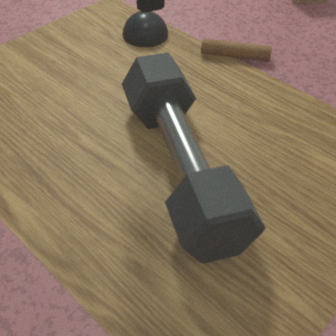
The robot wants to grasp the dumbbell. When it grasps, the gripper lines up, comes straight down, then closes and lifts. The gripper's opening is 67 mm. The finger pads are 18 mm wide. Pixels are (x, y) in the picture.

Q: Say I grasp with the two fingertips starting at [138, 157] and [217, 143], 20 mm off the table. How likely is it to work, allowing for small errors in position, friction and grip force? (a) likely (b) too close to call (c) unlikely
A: a
